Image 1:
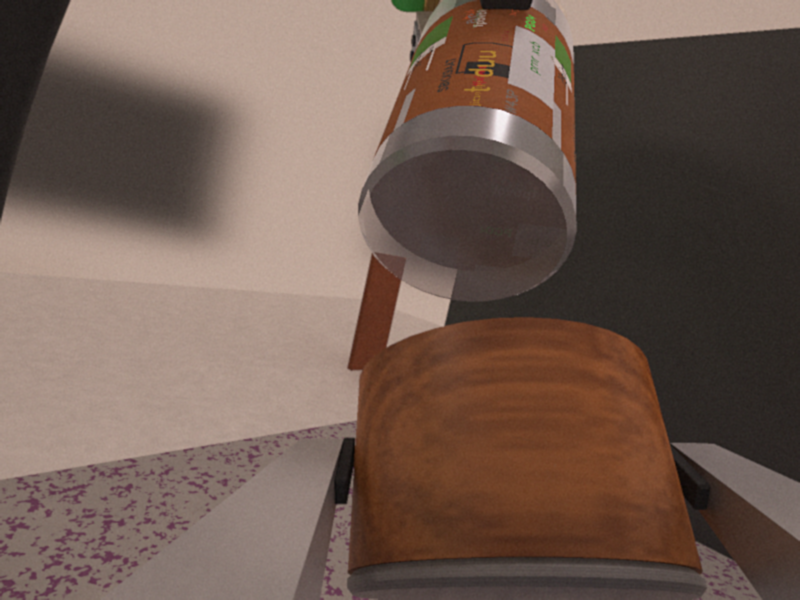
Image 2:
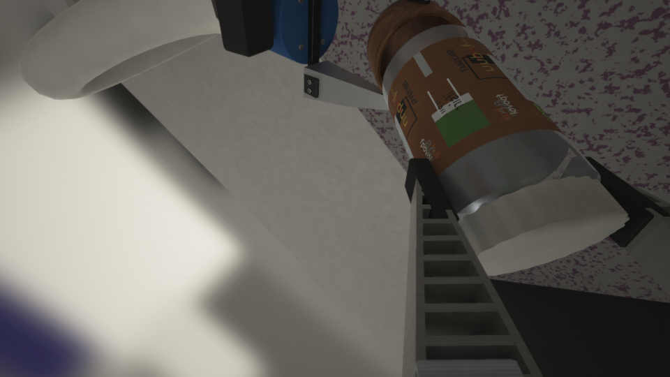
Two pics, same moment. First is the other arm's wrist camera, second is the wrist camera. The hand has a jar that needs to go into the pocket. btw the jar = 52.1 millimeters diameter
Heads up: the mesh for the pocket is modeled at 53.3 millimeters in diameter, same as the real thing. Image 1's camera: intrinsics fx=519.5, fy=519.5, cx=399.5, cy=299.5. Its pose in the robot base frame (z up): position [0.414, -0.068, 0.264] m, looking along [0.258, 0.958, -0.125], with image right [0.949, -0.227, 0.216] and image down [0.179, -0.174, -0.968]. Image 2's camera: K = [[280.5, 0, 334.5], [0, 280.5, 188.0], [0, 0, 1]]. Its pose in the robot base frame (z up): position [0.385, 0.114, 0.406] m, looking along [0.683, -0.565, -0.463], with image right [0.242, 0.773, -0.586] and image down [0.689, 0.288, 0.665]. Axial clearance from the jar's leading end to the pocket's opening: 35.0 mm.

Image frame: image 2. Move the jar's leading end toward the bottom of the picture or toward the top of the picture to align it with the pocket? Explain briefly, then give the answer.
Leading end at (428, 73), pocket at (421, 63)
Gap along the axis ≈ 35.0 mm
Pushed straight in, it lands at (411, 51)
Its miss has a component of 12.8 px toward the top of the picture
Scale that way ≈ 1.68 px/mm
Offset = 12.8 / 1.68 = 7.6 mm
=> Down

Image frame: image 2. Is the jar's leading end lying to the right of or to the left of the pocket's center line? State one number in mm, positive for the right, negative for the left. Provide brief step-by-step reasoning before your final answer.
Leading end at (428, 73), pocket at (421, 63)
Gap along the axis ≈ 35.0 mm
Pushed straight in, it lands at (411, 51)
Its miss has a component of 12.4 px to the left
Scale that way ≈ 1.55 px/mm
Offset = 12.4 / 1.55 = 8.0 mm
=> -8.0

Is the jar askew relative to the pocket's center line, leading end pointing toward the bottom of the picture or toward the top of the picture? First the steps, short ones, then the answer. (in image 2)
Leading end at (428, 73)
50 mm back along its center line: (469, 140)
If it were straight, that would be at (466, 122)
The difference has a component of 21.1 px toward the bottom of the picture
At about 2.19 px/mm, that's 21.1 / 2.19 = 9.6 mm
Its rear end leans asin(9.6 / 50) = 11° that way, so its leading end points toward the top of the picture
=> Up

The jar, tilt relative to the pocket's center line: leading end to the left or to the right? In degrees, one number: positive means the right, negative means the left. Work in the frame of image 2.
-6
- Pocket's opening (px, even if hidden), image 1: (498, 387)
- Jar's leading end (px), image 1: (461, 236)
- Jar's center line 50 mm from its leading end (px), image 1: (482, 121)
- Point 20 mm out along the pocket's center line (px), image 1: (490, 308)
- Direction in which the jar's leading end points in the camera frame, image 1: [-0.20, 0.76, -0.62]
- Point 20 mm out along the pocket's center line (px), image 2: (431, 76)
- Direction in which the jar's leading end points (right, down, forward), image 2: [-0.17, -0.81, 0.56]
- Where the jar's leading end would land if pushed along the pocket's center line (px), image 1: (470, 370)

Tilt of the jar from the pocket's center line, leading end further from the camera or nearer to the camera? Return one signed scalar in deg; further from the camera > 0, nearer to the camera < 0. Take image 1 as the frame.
-8
